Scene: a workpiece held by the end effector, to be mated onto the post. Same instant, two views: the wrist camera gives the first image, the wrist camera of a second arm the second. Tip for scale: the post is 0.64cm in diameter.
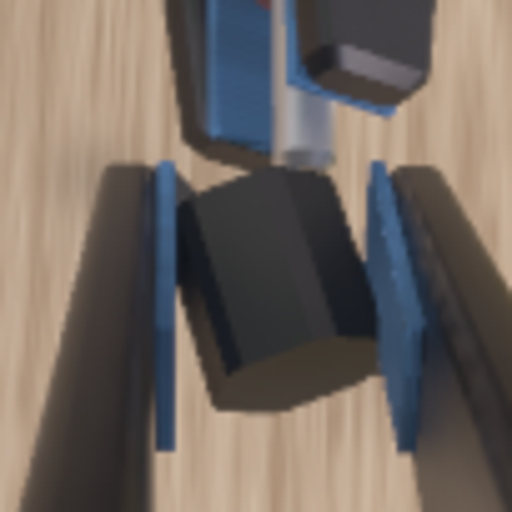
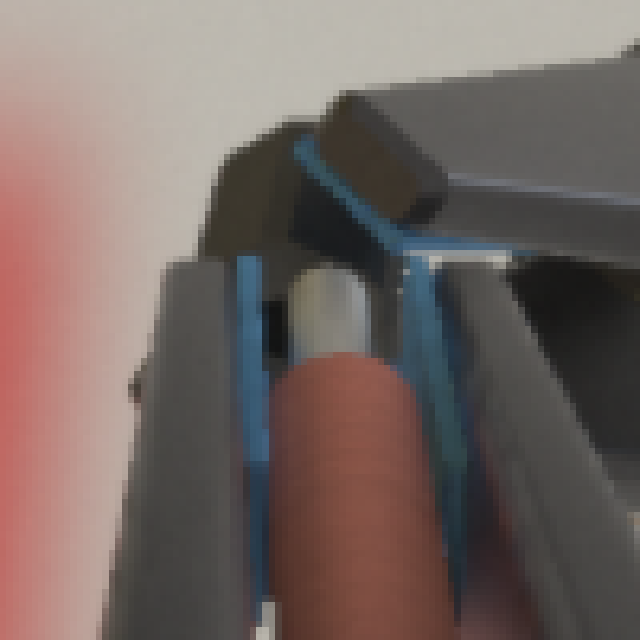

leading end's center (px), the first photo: [247, 209]
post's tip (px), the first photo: [305, 173]
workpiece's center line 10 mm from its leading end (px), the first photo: [276, 298]
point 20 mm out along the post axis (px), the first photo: [311, 360]
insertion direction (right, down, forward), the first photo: [0.01, -0.90, 0.43]
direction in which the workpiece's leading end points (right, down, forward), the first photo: [-0.25, -0.86, 0.43]
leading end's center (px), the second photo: [286, 329]
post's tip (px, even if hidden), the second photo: [326, 295]
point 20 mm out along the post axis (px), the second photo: [315, 199]
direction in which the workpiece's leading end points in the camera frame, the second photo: [-0.16, 0.61, -0.78]
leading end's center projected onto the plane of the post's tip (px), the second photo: [288, 351]
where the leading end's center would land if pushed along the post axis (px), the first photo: [247, 172]

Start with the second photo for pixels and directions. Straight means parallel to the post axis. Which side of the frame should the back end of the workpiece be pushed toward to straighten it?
Left

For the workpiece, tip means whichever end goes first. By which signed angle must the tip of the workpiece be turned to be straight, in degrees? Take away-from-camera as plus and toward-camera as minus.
-11°

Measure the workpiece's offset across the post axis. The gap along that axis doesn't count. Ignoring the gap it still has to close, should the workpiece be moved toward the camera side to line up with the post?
Yes

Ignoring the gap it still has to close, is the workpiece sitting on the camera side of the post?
No
